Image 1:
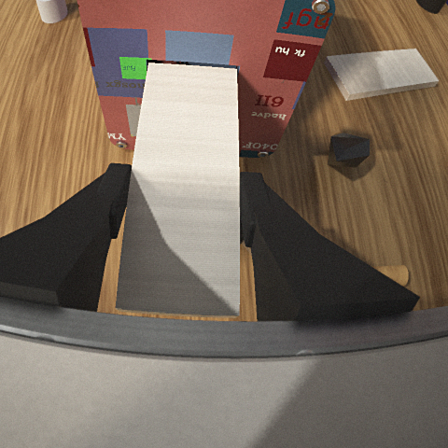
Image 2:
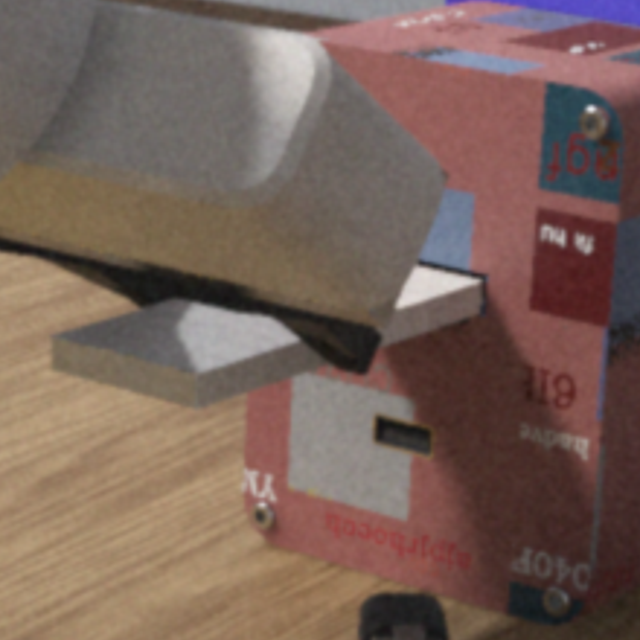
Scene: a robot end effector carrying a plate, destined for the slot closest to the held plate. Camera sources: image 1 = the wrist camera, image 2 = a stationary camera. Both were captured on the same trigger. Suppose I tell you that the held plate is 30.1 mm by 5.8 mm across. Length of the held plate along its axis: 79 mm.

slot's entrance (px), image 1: [192, 69]
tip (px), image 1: [192, 70]
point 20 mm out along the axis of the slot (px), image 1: [189, 116]
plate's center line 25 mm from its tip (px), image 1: [188, 130]
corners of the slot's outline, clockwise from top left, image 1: [146, 59], [239, 66], [236, 80], [147, 74]
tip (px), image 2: [411, 280]
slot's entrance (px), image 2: [412, 278]
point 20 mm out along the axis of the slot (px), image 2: [345, 299]
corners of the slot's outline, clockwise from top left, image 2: [341, 242], [487, 275], [484, 316], [339, 282]
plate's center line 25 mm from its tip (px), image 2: [327, 307]
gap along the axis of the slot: 0.2 mm
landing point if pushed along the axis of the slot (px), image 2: [411, 280]
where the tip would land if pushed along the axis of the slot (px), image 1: [192, 70]
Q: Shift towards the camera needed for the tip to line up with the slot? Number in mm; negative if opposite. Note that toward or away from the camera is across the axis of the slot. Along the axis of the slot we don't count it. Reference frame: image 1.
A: 0.3
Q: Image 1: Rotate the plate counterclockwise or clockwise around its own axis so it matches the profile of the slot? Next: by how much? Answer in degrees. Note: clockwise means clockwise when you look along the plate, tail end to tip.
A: 0.0°
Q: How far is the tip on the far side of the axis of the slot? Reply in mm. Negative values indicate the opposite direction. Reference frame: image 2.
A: 0.2
